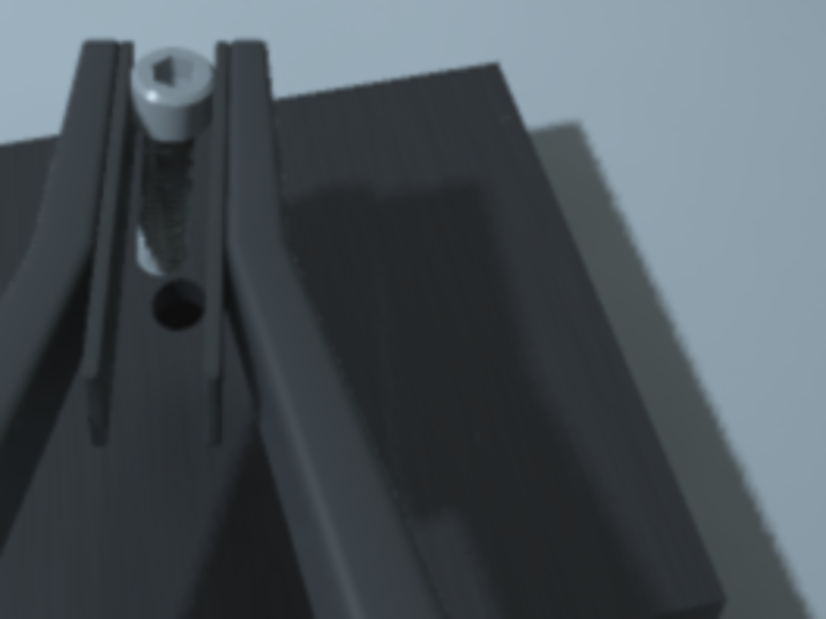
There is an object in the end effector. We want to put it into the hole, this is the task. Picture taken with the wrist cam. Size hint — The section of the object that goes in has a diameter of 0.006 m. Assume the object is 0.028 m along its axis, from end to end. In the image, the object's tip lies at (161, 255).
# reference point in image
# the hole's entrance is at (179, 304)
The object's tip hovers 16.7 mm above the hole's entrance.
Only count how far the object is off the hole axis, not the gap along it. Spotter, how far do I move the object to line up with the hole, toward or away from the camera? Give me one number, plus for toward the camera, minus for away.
-3.7 mm

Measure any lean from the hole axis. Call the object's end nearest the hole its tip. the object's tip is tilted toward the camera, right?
yes

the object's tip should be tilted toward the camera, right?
no

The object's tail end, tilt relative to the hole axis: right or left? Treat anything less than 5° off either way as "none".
right

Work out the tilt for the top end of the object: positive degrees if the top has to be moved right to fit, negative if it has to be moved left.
-9°

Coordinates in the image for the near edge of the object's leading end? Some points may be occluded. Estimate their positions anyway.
(164, 275)

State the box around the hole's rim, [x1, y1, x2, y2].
[151, 278, 207, 331]

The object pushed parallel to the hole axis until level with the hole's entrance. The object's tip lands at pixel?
(172, 333)
